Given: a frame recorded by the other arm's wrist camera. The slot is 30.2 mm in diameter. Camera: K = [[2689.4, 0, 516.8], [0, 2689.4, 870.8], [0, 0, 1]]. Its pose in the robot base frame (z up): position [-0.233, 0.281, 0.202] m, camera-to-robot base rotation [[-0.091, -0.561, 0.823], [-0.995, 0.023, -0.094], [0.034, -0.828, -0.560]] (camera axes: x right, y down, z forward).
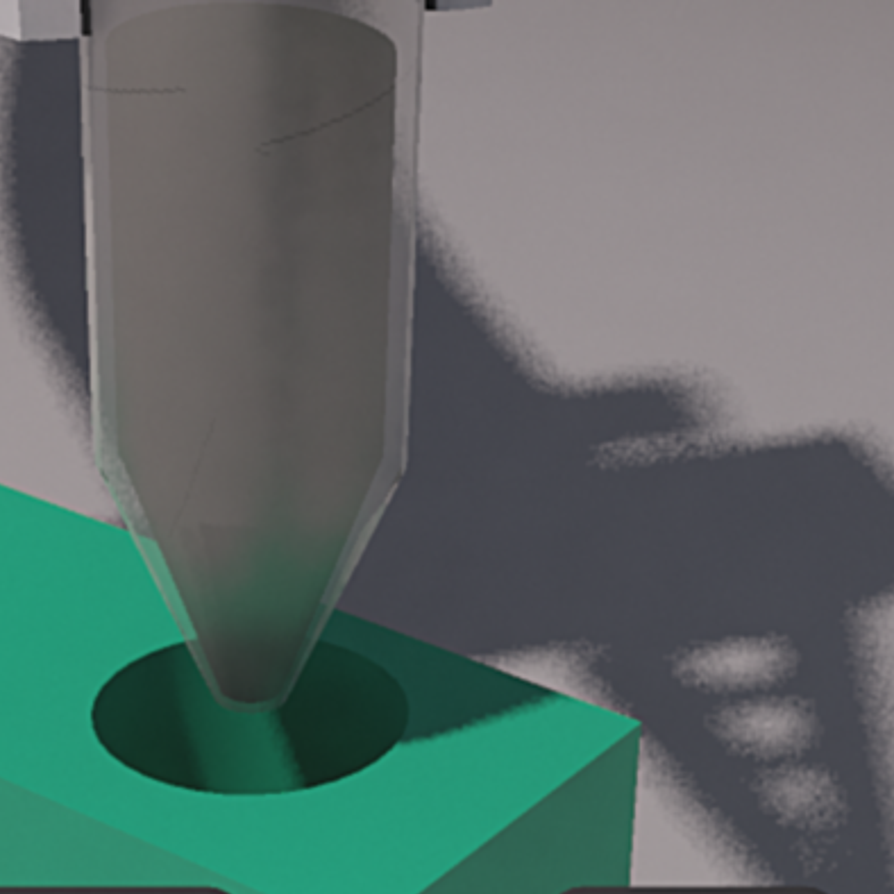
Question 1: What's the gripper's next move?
It's lined up and straight, so slide it straight in.

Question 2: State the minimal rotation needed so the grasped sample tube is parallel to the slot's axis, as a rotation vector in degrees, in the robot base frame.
[-1, 1, 0]

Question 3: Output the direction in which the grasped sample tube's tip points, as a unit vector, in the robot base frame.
[0.01, 0.02, -1.00]

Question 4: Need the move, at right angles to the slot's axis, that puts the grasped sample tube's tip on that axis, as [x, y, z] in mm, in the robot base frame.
[-0.5, 0.0, 0.0]
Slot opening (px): [250, 710]
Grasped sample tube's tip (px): [250, 694]
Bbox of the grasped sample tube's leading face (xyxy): [213, 675, 287, 713]
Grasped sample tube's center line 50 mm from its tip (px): [251, 185]
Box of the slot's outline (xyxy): [91, 633, 409, 795]
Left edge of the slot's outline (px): [91, 713]
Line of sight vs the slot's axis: 59°
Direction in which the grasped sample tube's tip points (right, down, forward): [-0.06, 0.82, 0.57]
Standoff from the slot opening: 1.5 mm
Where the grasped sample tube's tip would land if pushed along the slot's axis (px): [250, 707]
